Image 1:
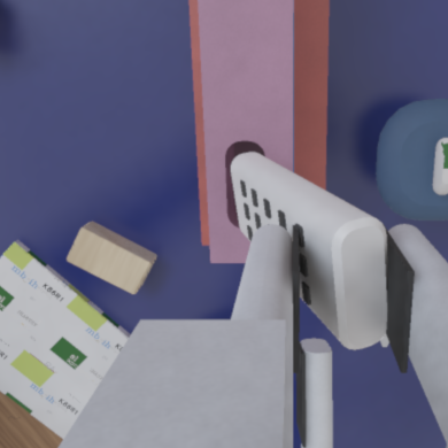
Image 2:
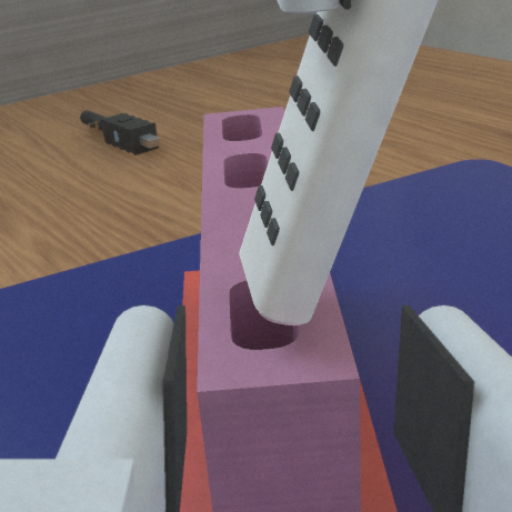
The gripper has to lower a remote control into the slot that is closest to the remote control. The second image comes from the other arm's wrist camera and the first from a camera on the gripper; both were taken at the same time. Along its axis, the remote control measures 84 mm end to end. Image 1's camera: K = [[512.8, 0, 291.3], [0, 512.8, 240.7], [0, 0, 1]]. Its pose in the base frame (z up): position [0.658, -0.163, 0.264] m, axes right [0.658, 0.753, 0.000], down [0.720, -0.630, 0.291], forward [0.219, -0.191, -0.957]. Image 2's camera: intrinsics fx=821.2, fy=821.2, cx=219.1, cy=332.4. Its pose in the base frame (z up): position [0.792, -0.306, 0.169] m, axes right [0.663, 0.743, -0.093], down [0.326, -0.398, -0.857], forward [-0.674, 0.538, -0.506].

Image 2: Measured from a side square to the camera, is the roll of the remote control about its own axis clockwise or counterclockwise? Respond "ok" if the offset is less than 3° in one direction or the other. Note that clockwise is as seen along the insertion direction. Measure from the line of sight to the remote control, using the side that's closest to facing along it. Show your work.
Across its leading end, its midline runs from (250, 285) to (292, 292)
Square to the camera, that would run from (250, 281) to (293, 296)
So it's rolled about 20° counterclockwise
Answer: counterclockwise
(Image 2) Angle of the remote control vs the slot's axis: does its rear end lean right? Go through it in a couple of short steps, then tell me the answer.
Leading end at (271, 288)
50 mm back along its center line: (352, 63)
If it were straight, that would be at (255, 52)
The difference has a component of 96.1 px right
At about 5.41 px/mm, that's 96.1 / 5.41 = 17.8 mm
Its rear end leans asin(17.8 / 50) = 21° that way, so its leading end points left
Answer: yes
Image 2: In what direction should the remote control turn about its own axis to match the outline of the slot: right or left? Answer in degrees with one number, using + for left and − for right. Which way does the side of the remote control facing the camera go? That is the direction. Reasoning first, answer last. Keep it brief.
Across its leading end, its midline runs from (250, 285) to (292, 292)
Matched to the slot, that would run from (250, 283) to (293, 294)
So it's rolled about 7° right
Answer: 7
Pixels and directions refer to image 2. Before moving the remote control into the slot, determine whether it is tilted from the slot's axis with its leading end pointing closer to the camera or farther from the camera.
farther
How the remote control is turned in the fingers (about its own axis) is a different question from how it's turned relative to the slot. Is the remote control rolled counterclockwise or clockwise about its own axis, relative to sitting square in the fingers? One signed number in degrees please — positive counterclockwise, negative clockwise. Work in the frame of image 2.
7
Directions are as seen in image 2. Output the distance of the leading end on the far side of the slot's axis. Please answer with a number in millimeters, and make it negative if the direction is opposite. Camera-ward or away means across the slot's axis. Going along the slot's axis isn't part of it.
-1.8
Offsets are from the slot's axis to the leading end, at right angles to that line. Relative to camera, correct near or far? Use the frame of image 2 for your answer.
Far
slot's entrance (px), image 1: (246, 186)
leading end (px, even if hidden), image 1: (251, 194)
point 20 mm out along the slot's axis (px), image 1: (240, 197)
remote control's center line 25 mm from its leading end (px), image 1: (274, 213)
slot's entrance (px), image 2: (262, 311)
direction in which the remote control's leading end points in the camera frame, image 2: [-0.27, 0.81, 0.53]
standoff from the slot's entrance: 6.4 mm
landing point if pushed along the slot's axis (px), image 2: (273, 314)
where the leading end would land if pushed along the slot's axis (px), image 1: (252, 191)
